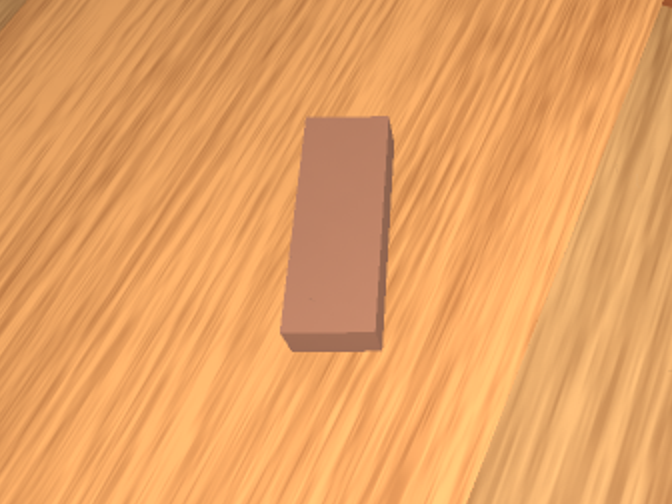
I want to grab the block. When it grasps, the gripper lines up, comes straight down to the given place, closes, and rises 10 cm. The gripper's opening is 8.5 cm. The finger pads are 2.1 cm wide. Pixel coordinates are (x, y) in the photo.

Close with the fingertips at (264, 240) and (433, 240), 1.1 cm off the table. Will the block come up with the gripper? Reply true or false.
true
